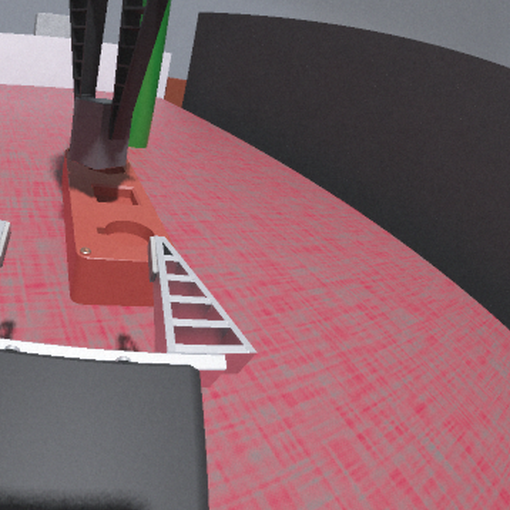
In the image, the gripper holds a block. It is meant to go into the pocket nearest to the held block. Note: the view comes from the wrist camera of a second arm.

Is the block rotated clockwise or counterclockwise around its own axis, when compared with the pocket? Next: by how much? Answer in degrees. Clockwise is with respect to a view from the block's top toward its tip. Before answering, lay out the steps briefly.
Across its tip, its midline runs from (82, 165) to (110, 161)
Matched to the pocket, that would run from (77, 161) to (115, 164)
So it's rolled about 36° counterclockwise
Answer: counterclockwise, 36°
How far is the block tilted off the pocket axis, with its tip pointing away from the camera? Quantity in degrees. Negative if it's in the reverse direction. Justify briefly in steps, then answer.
If it were straight, the block would be seen about 71° from end-on
It's seen about 75° from end-on
Its top leans 75 - 71 = 4° away from the camera, so its tip points towards the camera
Answer: -4
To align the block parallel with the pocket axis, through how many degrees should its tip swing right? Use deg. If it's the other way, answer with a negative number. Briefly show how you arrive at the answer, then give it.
Tip at (96, 163)
50 mm back along its center line: (104, 101)
If it were straight, that would be at (105, 101)
The difference has a component of 1.9 px left
At about 1.31 px/mm, that's 1.9 / 1.31 = 1.5 mm
Its top leans asin(1.5 / 50) = 2° that way, so its tip points right
Answer: -2
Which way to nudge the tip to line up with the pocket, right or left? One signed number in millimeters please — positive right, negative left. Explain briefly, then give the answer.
Tip at (96, 163), pocket at (115, 193)
Gap along the axis ≈ 25.7 mm
Pushed straight in, it lands at (92, 192)
Its miss has a component of 23.2 px left
Scale that way ≈ 1.21 px/mm
Offset = 23.2 / 1.21 = 19.2 mm
Answer: 19.2
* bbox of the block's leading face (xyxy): [70, 156, 123, 170]
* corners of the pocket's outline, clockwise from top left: (93, 184), (131, 187), (139, 204), (98, 200)
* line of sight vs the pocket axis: 67°
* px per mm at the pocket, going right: 1.2
